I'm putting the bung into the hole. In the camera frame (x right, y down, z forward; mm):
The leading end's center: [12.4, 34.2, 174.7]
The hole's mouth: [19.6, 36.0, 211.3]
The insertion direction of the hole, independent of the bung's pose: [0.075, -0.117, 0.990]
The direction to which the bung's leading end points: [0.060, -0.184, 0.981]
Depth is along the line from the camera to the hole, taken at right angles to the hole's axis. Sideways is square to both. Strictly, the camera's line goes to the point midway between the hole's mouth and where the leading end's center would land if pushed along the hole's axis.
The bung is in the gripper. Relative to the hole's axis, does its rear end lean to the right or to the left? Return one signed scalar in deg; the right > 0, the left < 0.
0.7
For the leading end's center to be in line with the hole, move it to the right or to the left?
right
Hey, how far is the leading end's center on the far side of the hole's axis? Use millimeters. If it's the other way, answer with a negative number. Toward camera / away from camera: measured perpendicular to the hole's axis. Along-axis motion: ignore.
-6.3
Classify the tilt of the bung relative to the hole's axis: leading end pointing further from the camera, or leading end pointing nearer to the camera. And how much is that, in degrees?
nearer, 3.9°
